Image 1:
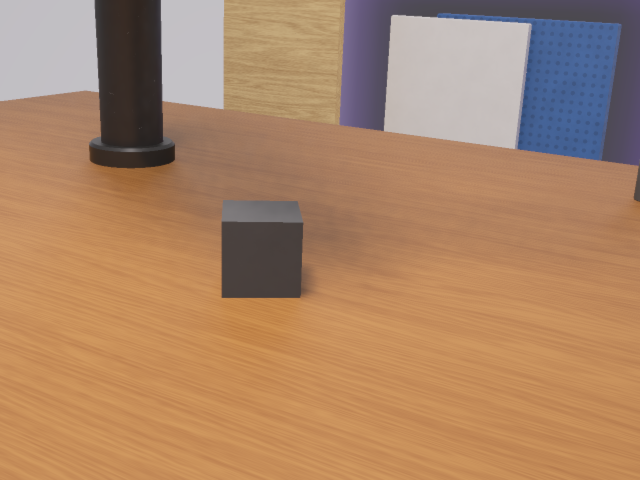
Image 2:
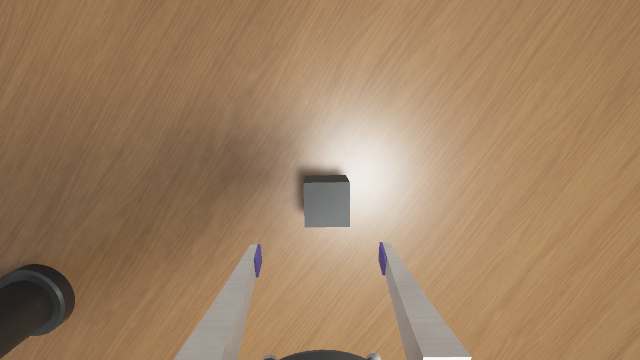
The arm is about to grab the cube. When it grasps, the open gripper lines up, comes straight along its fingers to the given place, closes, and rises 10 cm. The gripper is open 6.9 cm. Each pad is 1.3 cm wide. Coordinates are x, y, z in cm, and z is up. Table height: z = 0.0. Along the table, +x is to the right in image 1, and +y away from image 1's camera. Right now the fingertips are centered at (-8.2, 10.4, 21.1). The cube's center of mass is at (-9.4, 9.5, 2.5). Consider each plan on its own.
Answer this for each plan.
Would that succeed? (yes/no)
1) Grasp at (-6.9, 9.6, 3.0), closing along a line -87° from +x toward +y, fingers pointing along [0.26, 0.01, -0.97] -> yes
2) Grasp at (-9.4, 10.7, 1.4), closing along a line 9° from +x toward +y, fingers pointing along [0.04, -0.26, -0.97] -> yes
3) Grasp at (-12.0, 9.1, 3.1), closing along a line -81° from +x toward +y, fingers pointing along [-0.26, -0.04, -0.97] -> yes
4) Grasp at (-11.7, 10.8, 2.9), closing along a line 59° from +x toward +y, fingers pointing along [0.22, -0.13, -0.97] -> no
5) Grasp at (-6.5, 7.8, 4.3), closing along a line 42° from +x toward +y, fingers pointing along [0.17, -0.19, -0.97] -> no
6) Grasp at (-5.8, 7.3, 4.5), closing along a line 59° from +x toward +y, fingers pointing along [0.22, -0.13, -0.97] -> no
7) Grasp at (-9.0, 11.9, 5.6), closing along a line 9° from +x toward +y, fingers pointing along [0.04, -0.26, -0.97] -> no
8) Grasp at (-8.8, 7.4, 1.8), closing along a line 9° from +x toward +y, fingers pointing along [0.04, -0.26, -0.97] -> yes
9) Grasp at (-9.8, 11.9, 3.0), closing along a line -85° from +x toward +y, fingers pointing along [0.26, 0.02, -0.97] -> no
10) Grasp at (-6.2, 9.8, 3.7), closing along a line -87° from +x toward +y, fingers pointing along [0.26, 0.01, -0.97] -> yes
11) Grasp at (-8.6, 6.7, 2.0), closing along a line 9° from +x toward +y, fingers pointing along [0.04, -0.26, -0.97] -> yes
